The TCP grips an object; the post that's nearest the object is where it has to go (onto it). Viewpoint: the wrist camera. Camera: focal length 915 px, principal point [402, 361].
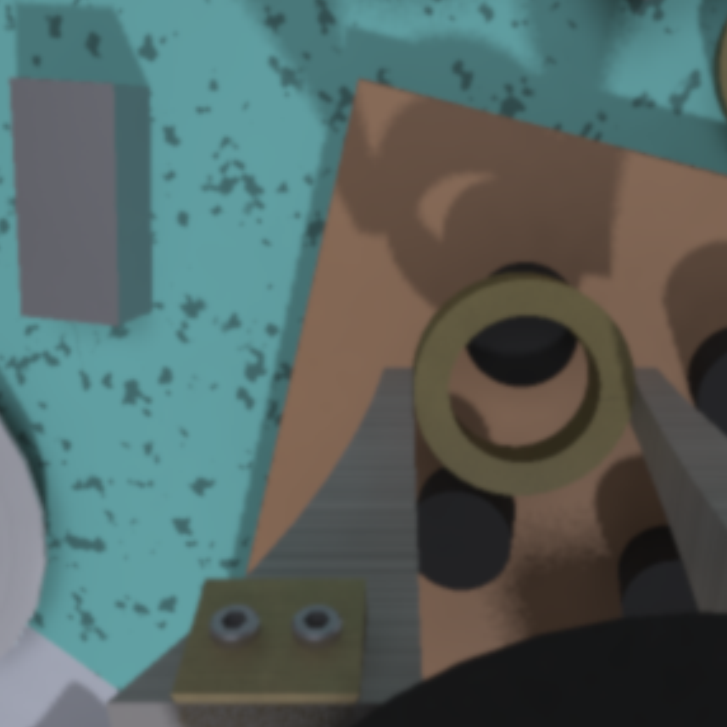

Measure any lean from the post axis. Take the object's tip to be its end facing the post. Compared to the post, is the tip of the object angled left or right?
Left.
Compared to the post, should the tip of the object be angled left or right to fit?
Right.
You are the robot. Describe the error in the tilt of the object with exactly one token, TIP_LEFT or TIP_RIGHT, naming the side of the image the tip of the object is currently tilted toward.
TIP_LEFT
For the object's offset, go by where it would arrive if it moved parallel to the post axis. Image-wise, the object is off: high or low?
Low
